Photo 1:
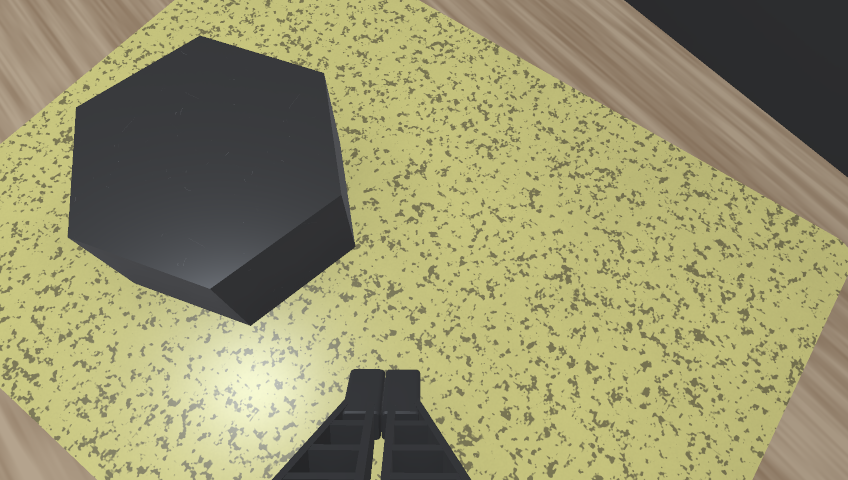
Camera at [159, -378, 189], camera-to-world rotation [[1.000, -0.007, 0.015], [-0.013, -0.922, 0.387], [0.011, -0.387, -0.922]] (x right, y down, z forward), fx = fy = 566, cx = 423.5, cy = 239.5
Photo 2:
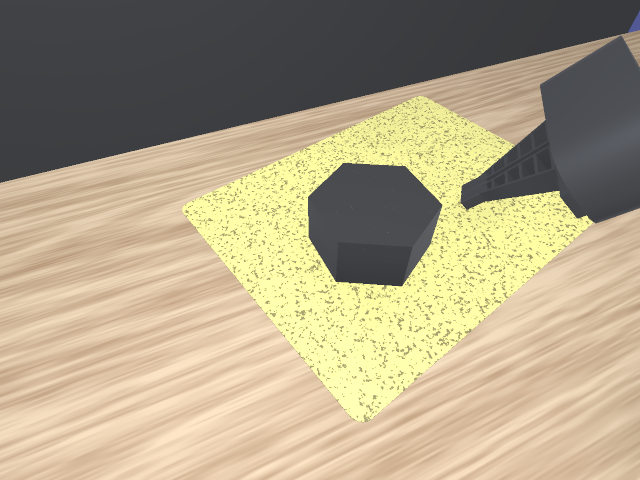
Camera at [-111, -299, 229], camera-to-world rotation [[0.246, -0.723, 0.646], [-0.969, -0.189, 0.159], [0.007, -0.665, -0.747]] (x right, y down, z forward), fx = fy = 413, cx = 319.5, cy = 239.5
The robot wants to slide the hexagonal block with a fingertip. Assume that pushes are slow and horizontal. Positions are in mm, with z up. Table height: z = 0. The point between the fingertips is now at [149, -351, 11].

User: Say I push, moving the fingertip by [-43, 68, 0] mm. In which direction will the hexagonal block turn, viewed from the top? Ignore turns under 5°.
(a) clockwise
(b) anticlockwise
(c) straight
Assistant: b

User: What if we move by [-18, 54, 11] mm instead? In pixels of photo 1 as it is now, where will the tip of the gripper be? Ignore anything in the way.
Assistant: [331, 209]

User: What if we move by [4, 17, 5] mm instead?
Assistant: [398, 323]

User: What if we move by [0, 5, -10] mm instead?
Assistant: [387, 370]
